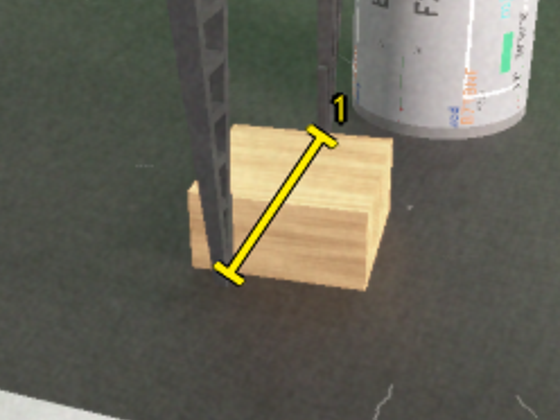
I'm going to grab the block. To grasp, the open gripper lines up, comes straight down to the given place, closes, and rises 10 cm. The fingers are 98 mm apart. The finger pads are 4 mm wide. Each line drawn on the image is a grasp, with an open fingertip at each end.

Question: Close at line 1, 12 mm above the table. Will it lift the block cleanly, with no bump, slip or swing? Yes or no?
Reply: Yes
